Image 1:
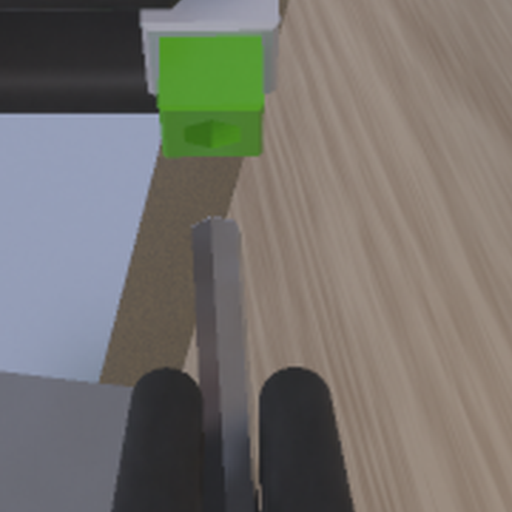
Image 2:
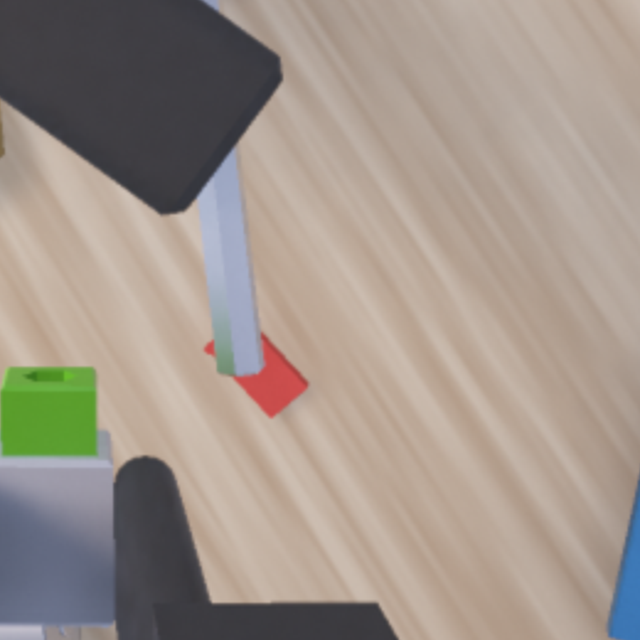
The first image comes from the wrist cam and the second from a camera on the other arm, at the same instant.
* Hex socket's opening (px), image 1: (212, 134)
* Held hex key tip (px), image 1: (216, 227)
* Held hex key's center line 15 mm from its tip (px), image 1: (224, 371)
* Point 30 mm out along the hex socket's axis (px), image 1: (215, 485)
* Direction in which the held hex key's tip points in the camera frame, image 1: [-0.03, -0.79, 0.61]
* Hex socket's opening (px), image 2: (49, 376)
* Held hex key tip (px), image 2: (241, 372)
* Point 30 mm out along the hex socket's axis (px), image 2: (46, 85)
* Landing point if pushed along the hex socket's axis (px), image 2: (241, 375)
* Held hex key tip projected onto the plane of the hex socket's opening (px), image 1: (216, 224)
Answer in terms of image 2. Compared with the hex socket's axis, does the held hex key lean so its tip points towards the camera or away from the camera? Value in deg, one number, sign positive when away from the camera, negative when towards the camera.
-2
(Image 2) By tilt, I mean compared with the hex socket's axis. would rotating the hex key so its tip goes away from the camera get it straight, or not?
yes
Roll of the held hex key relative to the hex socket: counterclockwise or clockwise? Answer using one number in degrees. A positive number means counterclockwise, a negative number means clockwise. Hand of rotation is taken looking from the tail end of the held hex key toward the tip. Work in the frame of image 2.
12
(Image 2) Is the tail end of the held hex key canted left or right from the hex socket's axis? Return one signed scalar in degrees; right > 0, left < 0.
-6
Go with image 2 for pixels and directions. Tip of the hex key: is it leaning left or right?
Right.
